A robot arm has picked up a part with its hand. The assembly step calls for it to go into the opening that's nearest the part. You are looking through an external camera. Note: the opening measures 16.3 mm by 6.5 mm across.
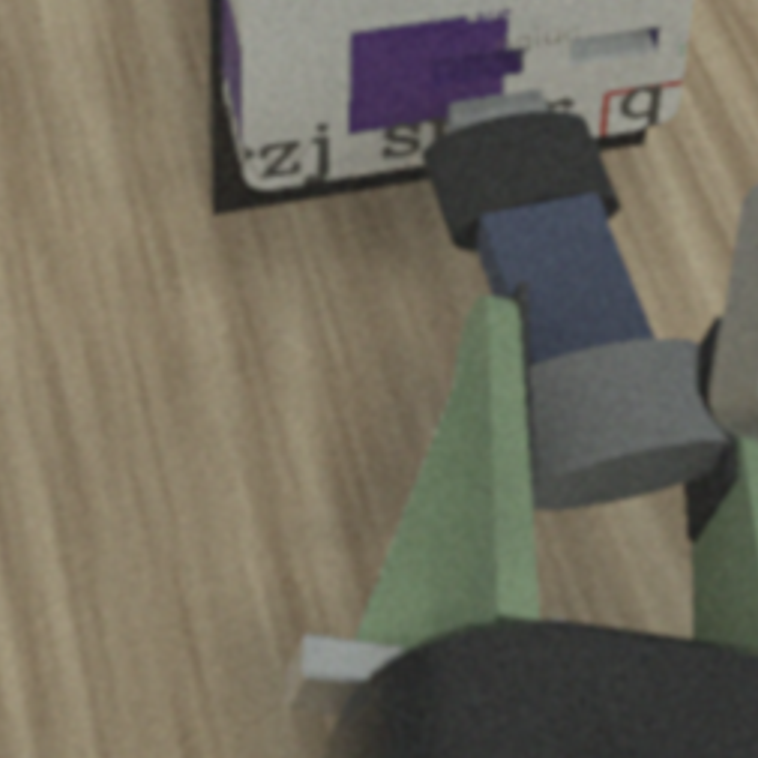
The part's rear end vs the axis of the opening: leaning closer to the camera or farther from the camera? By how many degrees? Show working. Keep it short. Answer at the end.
If it were straight, the part would be seen about 48° from end-on
It's seen about 51° from end-on
Its rear end leans 51 - 48 = 3° farther from the camera, so its tip points closer to the camera
=> 3 deg farther
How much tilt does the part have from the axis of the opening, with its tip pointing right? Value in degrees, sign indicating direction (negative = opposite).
-1
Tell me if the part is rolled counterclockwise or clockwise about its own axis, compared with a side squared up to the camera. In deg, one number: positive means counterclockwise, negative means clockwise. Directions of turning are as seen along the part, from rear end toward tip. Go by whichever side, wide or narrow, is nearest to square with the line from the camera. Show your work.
Across its tip, its midline runs from [449, 116] to [536, 100]
Square to the camera, that would run from [450, 125] to [535, 91]
So it's rolled about 17° clockwise
=> -17
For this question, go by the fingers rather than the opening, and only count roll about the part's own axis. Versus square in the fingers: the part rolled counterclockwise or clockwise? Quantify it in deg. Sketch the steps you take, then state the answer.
Across its tip, its midline runs from [449, 116] to [536, 100]
Square in the fingers, that would run from [451, 108] to [534, 108]
So it's rolled about 14° counterclockwise
=> 14 deg counterclockwise
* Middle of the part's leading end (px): [493, 108]
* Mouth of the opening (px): [478, 66]
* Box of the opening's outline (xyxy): [431, 46, 525, 87]
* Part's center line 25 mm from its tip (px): [536, 222]
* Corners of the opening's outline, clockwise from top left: [432, 60], [525, 46], [523, 73], [431, 87]
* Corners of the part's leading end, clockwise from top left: [450, 104], [537, 88], [534, 112], [448, 127]
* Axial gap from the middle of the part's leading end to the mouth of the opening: 10.0 mm
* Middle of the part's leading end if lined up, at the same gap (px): [493, 108]
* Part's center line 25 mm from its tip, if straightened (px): [531, 217]
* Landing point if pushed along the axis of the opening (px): [478, 66]
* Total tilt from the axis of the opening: 4 deg
